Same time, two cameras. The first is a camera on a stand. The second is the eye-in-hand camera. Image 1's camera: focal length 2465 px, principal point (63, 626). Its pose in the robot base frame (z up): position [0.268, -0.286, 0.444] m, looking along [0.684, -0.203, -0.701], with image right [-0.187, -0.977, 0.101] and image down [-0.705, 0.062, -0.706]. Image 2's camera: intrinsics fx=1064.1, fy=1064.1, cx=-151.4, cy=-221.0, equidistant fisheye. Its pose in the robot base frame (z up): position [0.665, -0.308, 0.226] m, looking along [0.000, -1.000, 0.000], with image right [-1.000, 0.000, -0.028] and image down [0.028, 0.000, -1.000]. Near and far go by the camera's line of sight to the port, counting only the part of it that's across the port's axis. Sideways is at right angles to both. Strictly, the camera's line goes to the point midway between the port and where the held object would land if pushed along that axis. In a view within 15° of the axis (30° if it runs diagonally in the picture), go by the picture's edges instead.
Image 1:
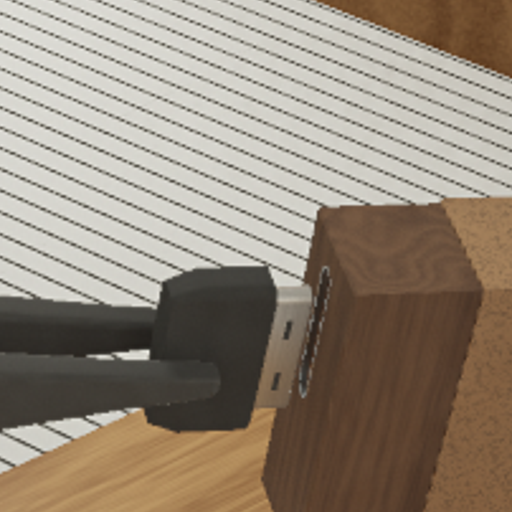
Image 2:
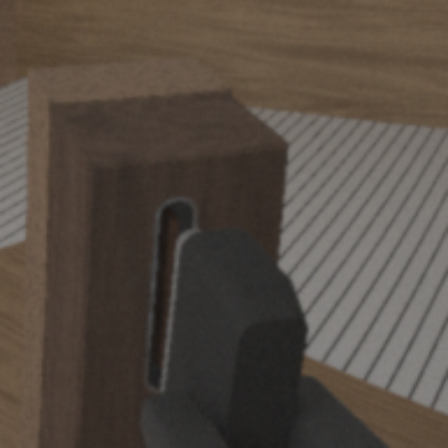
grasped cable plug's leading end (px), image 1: (297, 347)
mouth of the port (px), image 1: (314, 332)
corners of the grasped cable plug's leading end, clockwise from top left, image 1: (308, 282), (314, 297), (287, 410), (281, 395)
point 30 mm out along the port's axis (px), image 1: (163, 338)
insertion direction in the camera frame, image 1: [0.98, -0.06, 0.20]
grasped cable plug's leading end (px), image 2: (183, 326)
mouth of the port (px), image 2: (170, 299)
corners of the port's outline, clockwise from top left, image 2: (159, 204), (194, 201), (179, 385), (146, 389)
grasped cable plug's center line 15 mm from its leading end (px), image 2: (219, 382)
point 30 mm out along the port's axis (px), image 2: (244, 418)
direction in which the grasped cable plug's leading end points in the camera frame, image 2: [-0.01, 0.01, 1.00]
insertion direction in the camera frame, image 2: [0.00, 0.00, 1.00]
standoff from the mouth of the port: 3.2 mm
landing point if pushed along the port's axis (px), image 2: (176, 315)
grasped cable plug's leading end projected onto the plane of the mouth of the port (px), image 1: (313, 347)

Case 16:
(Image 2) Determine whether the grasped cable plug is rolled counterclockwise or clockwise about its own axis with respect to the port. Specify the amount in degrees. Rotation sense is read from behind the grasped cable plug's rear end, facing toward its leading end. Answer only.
2° clockwise

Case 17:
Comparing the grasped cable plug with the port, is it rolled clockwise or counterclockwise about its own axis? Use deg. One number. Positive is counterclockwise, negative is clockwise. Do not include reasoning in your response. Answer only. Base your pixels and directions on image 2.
-2

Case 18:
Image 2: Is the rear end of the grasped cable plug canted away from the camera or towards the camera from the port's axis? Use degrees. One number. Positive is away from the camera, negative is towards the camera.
0

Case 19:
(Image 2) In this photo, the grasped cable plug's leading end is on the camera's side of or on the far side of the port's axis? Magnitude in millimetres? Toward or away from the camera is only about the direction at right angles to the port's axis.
2.8 mm to the far side

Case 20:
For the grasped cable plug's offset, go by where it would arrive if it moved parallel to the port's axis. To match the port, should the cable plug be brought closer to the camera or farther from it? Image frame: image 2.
Closer

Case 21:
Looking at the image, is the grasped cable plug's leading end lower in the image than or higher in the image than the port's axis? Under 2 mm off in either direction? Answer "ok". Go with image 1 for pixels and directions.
lower

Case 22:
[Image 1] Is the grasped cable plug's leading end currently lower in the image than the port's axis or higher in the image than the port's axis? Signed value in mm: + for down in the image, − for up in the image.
2.7
